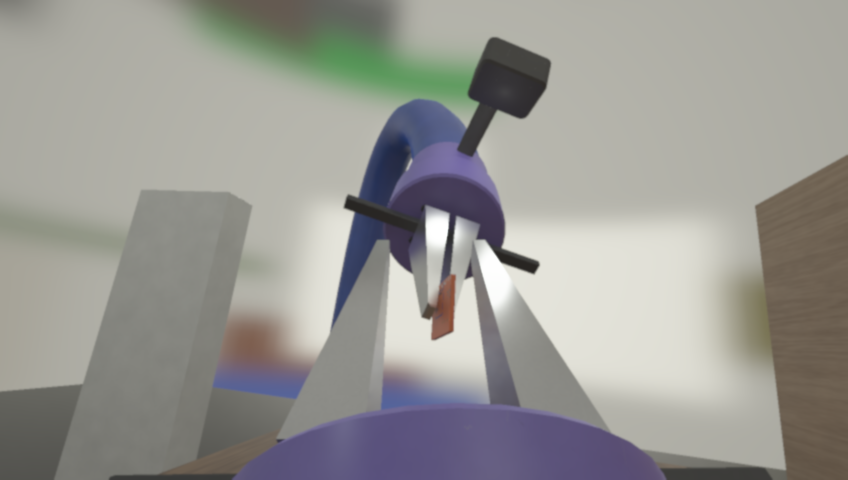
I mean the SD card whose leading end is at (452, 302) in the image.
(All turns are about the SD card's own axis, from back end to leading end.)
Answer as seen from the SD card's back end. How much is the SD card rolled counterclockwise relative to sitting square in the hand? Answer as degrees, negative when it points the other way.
-12
